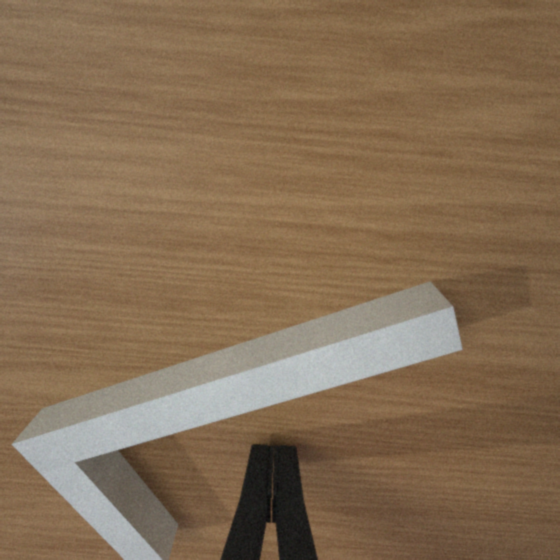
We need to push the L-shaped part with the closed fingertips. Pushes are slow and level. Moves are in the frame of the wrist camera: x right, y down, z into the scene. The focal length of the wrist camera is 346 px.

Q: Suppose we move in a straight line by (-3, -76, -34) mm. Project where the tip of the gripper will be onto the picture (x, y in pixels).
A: (262, 263)

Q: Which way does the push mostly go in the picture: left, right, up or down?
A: up

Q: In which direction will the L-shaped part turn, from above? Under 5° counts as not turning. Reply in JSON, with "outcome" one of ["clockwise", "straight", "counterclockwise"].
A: {"outcome": "counterclockwise"}
